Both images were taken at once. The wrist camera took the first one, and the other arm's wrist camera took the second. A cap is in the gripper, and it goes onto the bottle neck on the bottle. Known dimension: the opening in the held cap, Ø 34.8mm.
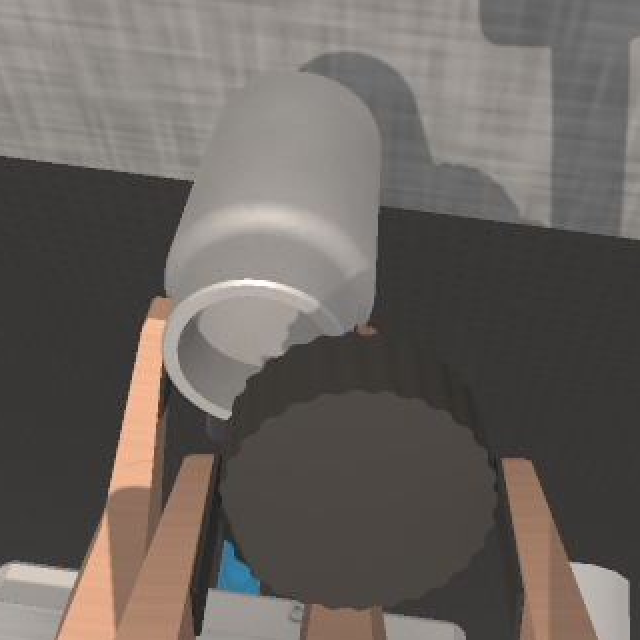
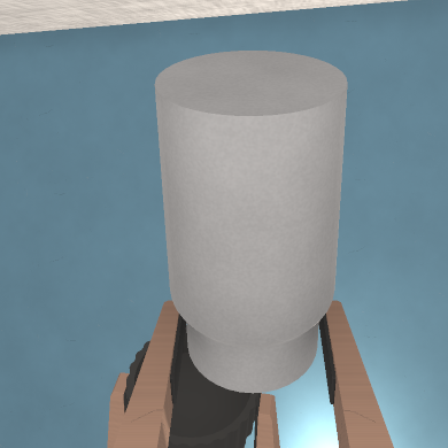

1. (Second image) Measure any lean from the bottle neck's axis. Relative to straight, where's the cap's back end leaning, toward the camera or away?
It's leaning away from the camera.

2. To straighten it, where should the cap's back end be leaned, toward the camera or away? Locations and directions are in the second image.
It should be leaned toward the camera.

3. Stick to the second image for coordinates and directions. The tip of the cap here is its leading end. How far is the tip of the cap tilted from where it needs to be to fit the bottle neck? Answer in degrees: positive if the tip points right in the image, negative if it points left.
+4.0°

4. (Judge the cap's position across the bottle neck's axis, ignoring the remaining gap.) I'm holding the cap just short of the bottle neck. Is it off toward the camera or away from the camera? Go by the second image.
It's off away from the camera.

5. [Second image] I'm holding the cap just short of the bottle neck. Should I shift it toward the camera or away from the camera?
I should shift it toward the camera.

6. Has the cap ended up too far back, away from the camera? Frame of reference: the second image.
Yes

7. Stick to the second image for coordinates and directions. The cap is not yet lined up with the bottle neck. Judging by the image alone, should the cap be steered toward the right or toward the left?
Toward the right

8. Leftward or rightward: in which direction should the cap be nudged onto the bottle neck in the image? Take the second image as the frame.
Rightward
